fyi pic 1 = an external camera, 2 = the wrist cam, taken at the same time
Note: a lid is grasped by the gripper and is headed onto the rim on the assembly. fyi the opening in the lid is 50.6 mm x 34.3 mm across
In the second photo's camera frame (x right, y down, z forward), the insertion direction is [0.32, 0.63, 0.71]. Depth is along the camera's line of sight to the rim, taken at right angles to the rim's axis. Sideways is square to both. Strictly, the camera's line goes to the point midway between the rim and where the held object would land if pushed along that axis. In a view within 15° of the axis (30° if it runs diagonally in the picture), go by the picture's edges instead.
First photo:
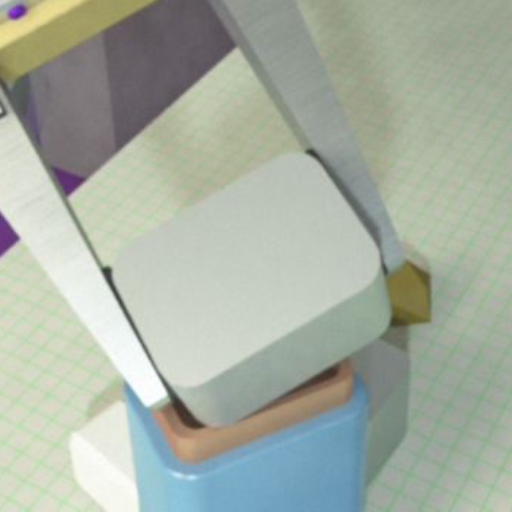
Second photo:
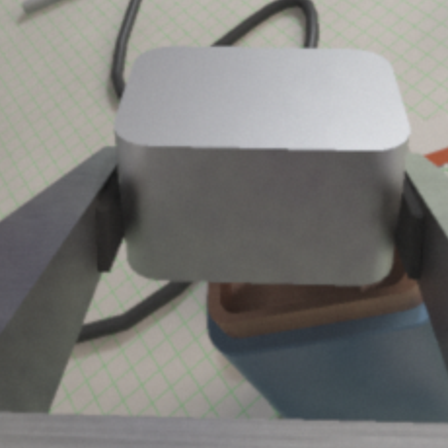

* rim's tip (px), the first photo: (243, 363)
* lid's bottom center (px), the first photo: (266, 315)
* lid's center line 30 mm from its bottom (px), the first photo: (245, 269)
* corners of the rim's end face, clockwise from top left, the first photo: (129, 353), (298, 292), (360, 374), (179, 444)
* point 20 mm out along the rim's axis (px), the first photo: (240, 305)
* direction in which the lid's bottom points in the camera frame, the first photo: [0.22, 0.52, 0.83]
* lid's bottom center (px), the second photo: (259, 219)
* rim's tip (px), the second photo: (306, 241)
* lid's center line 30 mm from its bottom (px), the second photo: (261, 104)
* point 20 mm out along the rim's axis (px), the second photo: (281, 197)
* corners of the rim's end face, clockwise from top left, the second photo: (208, 202), (399, 162), (424, 289), (207, 327)
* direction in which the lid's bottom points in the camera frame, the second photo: [-0.01, 0.87, 0.49]
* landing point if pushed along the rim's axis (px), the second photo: (277, 247)
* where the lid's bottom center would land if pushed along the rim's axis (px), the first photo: (267, 353)

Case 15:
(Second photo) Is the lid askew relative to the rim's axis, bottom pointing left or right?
left

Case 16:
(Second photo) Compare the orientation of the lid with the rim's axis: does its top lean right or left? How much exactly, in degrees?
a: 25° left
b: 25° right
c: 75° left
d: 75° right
b

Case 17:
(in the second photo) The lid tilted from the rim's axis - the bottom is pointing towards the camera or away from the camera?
towards

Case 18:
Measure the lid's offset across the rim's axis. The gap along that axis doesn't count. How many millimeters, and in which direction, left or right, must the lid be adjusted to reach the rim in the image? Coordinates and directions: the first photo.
6.3 mm, left

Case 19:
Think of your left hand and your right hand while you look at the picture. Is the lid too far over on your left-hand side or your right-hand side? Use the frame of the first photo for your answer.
It's too far over on the right-hand side.

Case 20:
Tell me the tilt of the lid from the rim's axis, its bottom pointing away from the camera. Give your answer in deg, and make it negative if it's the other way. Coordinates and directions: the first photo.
25

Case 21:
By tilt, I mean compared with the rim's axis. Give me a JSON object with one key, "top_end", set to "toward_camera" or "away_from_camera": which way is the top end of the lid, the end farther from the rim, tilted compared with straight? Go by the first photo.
{"top_end": "toward_camera"}
